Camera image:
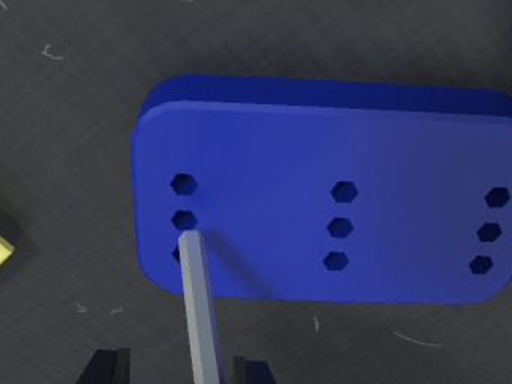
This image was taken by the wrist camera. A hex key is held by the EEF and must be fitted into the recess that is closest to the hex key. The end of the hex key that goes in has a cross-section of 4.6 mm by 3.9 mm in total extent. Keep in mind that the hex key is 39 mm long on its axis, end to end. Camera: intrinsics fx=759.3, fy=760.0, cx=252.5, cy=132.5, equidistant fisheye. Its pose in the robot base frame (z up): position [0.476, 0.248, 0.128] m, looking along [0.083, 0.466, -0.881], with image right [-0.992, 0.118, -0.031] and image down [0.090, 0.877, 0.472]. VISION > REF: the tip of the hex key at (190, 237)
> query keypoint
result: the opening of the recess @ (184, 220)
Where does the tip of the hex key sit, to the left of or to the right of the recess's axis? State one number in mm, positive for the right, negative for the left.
2
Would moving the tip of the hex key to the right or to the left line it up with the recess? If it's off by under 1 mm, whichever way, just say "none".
left
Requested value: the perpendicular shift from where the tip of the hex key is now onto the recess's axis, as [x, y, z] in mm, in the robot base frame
[2.0, 0.9, 0.0]
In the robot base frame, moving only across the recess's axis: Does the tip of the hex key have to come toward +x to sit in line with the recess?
yes
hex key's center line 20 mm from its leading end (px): (202, 326)
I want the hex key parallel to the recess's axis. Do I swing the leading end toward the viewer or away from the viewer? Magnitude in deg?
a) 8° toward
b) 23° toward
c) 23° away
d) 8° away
d
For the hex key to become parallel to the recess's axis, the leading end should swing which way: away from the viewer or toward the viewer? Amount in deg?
8° away
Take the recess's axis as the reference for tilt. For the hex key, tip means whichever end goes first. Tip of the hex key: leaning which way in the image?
Left
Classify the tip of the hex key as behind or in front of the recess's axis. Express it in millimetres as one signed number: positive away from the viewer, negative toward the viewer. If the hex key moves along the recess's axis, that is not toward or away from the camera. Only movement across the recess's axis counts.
-1
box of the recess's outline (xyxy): [171, 210, 197, 230]
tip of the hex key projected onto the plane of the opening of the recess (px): (194, 215)
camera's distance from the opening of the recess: 14.2 cm
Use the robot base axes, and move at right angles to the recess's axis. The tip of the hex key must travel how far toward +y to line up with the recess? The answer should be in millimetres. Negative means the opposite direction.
1
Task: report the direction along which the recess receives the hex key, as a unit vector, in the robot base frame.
[0.00, 0.00, -1.00]
